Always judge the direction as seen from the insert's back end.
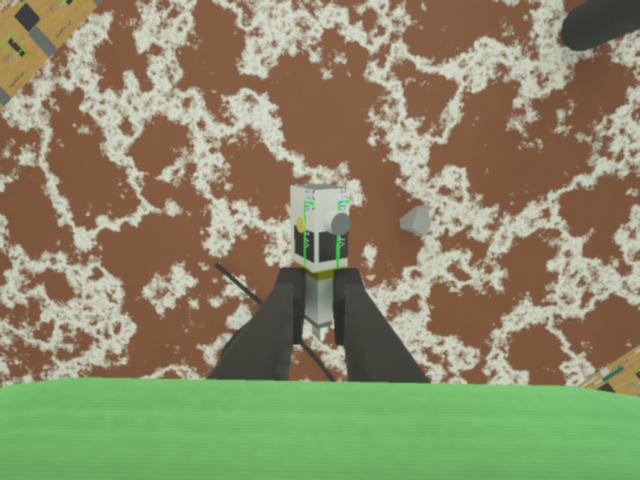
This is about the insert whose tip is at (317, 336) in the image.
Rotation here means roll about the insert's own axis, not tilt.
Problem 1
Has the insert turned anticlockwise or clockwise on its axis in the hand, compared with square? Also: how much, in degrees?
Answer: anticlockwise, 32 degrees
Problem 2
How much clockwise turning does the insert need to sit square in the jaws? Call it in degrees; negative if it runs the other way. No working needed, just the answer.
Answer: 32
